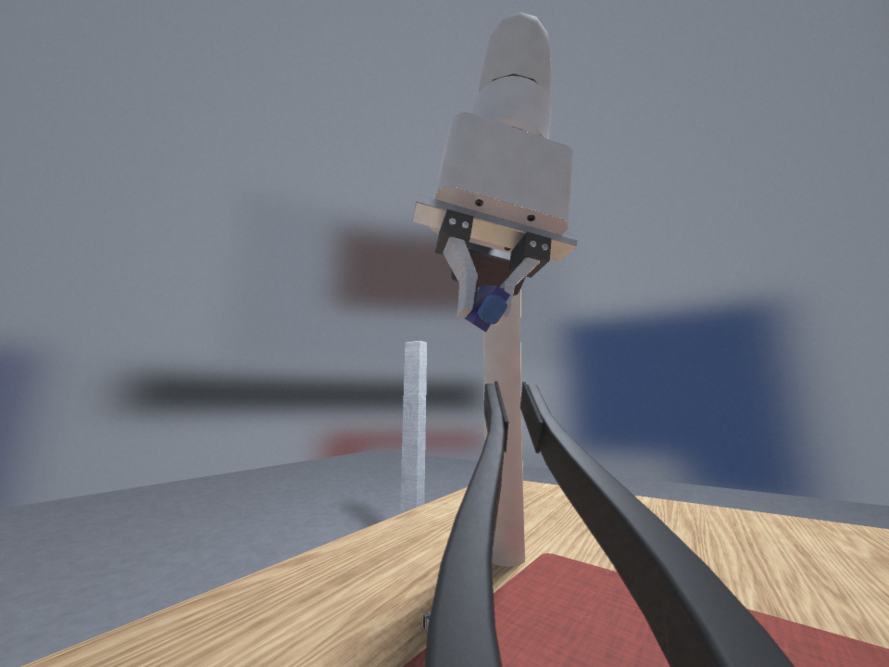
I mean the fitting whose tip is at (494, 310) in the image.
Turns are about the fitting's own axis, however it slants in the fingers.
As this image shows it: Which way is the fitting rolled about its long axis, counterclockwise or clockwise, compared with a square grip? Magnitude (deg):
Clockwise, 20 degrees
